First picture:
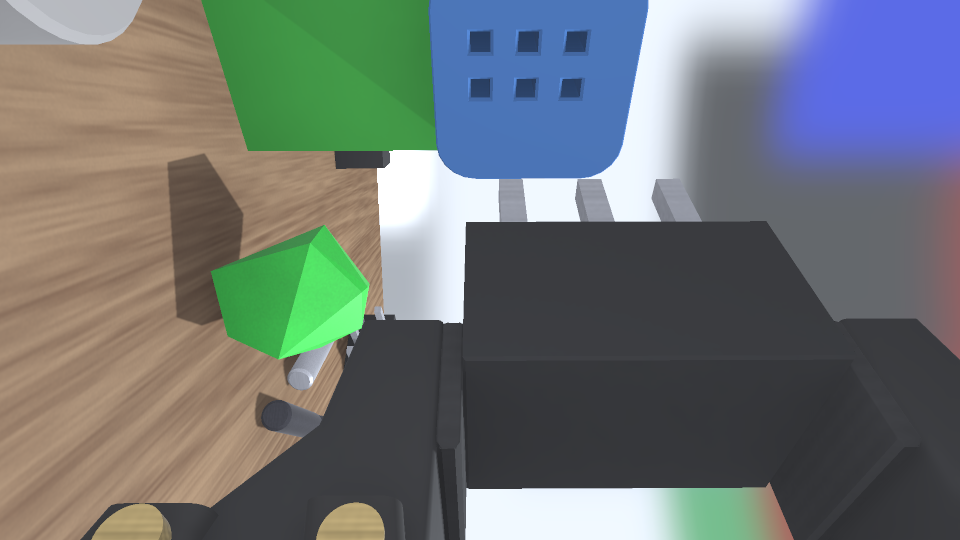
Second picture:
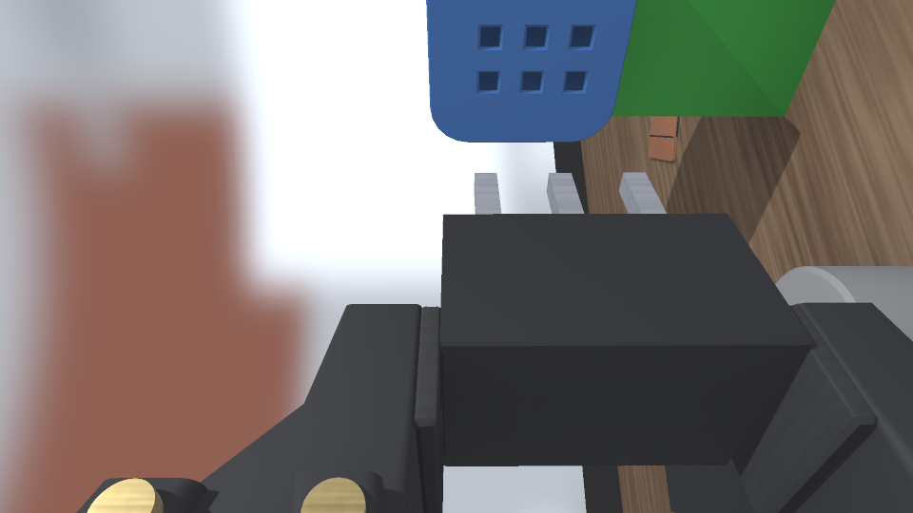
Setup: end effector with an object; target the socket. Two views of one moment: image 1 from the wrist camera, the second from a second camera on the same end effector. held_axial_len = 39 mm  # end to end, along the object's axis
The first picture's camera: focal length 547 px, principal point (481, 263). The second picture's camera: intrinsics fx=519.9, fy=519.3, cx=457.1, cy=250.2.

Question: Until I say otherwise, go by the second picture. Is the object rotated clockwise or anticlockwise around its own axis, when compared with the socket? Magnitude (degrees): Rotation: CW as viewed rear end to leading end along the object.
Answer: 0 deg
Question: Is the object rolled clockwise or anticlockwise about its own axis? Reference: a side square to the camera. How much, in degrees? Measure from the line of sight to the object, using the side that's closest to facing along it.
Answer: Clockwise, 18 deg
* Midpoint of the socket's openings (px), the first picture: (527, 66)
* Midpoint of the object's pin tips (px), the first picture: (583, 220)
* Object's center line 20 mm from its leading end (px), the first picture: (604, 308)
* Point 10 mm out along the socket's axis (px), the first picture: (530, 82)
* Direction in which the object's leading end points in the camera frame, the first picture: [-0.01, -0.65, 0.76]
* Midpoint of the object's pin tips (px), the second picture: (554, 211)
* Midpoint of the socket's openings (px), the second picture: (534, 60)
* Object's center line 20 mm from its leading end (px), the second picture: (574, 295)
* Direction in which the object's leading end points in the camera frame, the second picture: [-0.01, -0.65, 0.76]
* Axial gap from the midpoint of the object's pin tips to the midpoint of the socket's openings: 67.4 mm
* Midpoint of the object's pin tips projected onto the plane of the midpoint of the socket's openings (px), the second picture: (517, 63)
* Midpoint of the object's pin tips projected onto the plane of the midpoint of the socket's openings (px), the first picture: (544, 64)
